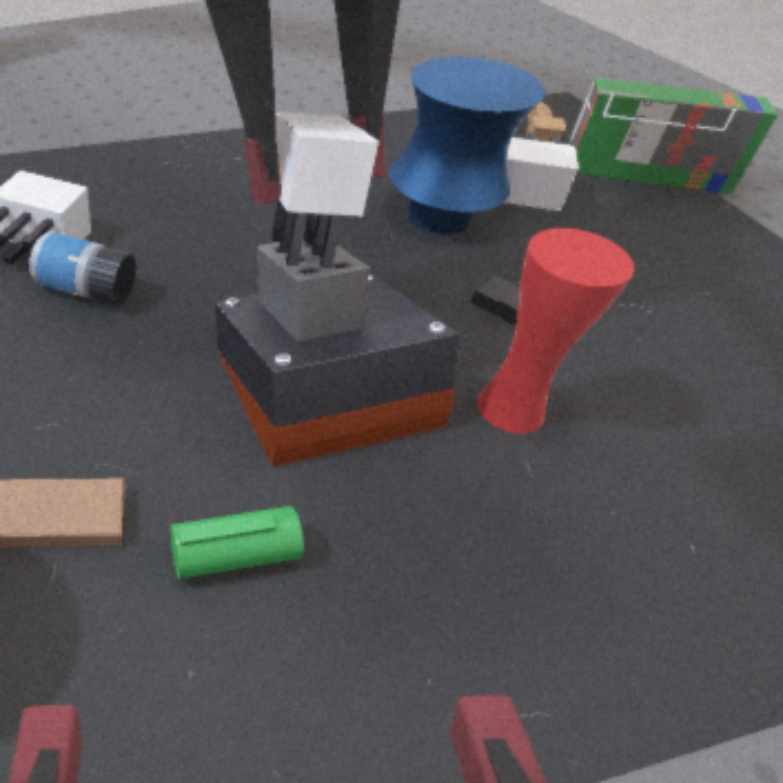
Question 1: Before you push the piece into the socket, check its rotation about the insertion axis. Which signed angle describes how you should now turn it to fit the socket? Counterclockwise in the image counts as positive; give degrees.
+10.0°
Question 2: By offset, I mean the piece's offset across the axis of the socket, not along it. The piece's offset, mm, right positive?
-3.5 mm
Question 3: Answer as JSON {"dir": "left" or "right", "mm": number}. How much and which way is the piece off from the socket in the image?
{"dir": "left", "mm": 3.5}
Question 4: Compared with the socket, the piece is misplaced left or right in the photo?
Left
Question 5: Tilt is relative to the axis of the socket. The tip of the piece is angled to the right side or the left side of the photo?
It is angled to the left side.
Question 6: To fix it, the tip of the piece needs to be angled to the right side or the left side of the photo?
It needs to be angled to the right side.
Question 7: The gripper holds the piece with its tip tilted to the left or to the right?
The tip is tilted to the left.
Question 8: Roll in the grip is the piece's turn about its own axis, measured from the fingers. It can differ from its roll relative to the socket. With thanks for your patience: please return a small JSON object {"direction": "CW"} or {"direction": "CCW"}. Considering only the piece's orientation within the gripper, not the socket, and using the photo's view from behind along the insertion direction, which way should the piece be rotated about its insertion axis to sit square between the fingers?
{"direction": "CCW"}
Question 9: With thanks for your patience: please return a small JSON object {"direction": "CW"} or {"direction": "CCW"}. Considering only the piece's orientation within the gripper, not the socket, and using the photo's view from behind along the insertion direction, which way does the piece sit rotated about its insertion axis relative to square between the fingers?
{"direction": "CW"}
